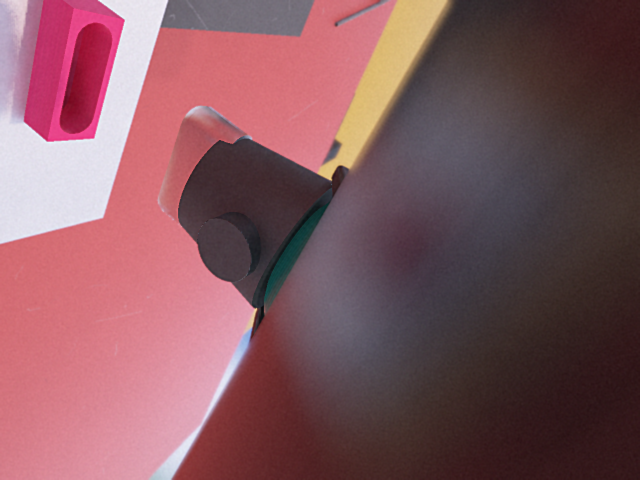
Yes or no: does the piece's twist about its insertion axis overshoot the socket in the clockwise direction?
No
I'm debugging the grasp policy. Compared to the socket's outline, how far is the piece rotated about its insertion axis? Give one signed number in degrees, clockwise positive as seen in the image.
-3°
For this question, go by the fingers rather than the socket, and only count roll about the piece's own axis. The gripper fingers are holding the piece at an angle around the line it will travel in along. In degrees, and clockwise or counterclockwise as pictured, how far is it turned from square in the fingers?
3 degrees, counterclockwise
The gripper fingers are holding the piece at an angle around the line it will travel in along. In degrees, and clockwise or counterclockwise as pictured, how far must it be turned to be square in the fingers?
3 degrees, clockwise
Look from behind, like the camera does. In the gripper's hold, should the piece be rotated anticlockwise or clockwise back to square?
It should be rotated clockwise by 3 degrees.
